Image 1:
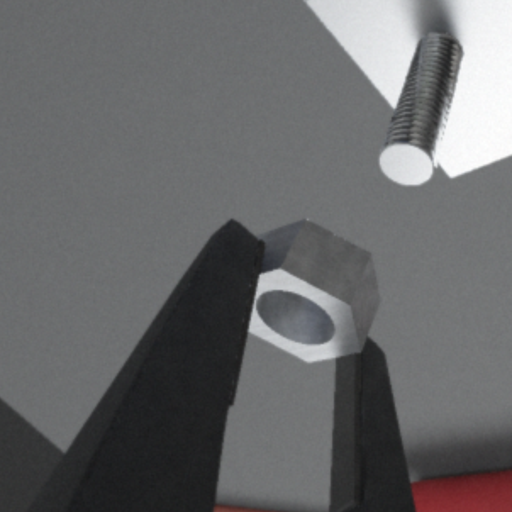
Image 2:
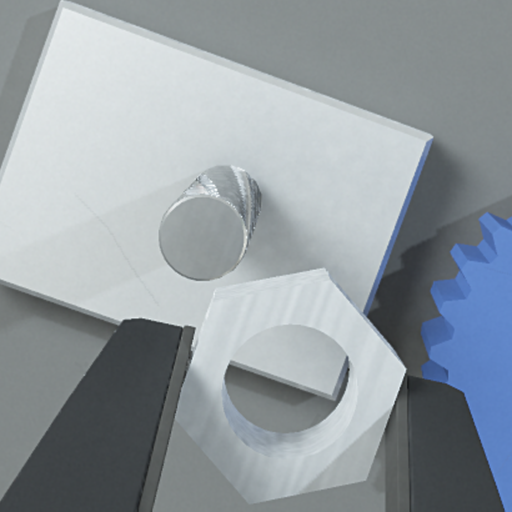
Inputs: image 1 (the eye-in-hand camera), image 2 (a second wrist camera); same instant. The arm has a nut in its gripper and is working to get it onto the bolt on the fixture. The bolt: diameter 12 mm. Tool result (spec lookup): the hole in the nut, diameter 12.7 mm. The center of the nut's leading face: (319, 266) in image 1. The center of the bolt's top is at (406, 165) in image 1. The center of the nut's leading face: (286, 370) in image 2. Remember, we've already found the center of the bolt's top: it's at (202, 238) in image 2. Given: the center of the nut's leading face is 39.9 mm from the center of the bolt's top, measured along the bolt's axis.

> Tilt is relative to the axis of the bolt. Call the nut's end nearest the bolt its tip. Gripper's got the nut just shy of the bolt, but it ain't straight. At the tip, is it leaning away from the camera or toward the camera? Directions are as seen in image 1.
Toward
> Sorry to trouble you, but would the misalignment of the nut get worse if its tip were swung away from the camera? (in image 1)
No
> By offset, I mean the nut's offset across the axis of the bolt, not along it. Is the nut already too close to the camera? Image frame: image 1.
Yes
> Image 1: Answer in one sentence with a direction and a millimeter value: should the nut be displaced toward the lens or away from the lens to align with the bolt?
It should be displaced 11 mm away from the lens.
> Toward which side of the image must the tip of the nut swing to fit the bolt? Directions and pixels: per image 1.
Left
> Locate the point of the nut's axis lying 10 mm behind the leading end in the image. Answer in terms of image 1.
(295, 317)
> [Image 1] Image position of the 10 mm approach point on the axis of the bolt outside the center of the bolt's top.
(395, 199)
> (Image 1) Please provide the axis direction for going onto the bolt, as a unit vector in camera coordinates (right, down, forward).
[0.24, -0.64, 0.73]
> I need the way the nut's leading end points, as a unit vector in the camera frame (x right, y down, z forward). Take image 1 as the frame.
[0.31, -0.65, 0.70]
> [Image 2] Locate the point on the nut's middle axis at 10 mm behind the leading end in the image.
(290, 391)
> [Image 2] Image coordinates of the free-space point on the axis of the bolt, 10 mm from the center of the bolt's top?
(195, 250)
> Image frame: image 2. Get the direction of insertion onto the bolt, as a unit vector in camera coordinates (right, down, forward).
[-0.05, -0.07, 1.00]
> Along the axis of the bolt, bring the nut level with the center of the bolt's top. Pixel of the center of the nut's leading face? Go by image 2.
(294, 294)
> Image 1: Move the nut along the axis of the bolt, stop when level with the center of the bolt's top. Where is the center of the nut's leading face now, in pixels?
(376, 111)
